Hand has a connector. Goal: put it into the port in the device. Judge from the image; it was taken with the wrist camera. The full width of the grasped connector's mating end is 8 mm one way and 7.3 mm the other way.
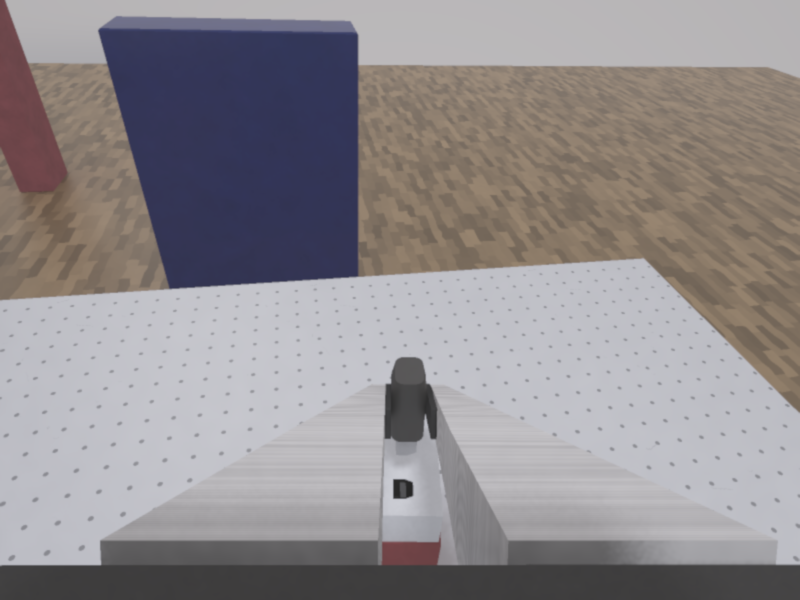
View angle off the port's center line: 33°
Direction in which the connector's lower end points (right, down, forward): [-0.02, 0.77, 0.64]
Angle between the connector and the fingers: 56°
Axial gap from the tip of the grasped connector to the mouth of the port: 26 mm
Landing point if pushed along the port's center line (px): (402, 487)
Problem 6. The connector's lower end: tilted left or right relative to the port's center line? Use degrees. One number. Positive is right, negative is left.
1
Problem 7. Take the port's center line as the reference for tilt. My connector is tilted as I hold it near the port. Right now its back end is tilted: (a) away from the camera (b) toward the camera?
b
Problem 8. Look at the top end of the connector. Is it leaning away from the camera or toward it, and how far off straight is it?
Toward the camera, 2 degrees
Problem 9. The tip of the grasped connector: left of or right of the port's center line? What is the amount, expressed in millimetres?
0 mm
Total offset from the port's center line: 1 mm
